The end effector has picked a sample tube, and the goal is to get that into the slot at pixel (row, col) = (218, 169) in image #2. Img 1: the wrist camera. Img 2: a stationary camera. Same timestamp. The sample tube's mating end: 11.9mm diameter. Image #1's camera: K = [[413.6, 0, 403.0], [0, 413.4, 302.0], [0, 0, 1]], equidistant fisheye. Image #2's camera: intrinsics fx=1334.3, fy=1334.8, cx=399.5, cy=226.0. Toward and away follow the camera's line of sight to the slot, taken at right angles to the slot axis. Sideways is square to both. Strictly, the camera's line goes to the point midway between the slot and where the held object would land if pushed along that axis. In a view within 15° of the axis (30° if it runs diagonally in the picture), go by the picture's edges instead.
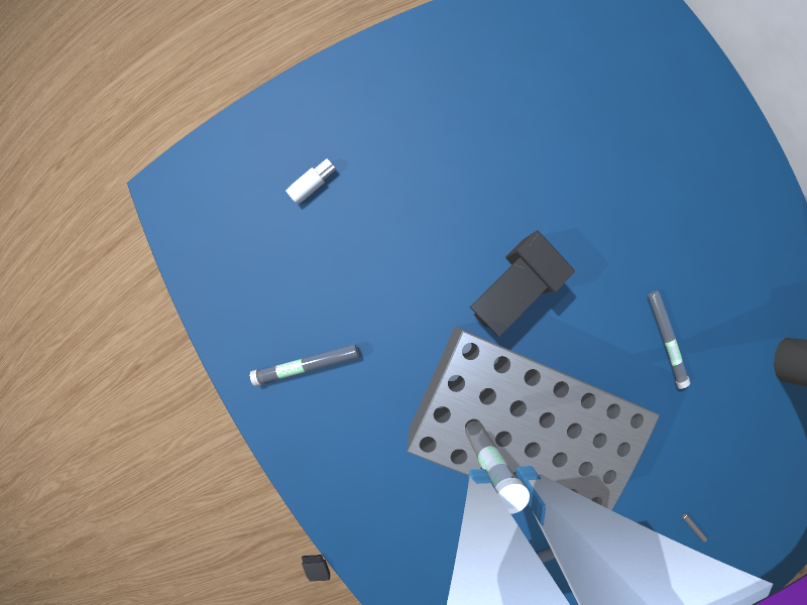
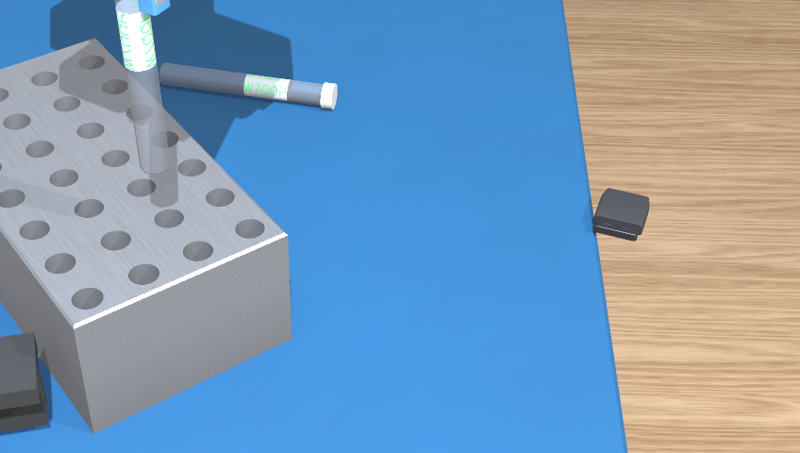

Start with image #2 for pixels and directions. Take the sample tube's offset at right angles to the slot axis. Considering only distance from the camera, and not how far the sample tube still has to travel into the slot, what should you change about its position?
Move it farther from the camera

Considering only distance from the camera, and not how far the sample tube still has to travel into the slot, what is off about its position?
It is too close to the camera

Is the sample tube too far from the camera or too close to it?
Too close to the camera, by 10 mm.

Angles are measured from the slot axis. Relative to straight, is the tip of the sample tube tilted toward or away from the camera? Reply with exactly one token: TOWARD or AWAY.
TOWARD

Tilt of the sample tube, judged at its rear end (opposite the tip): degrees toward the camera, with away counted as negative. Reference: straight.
-2°

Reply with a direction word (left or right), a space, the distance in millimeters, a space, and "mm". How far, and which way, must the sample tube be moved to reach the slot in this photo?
right 3 mm

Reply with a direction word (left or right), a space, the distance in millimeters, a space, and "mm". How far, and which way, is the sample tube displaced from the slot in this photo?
left 3 mm

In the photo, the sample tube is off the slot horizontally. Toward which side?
The left side
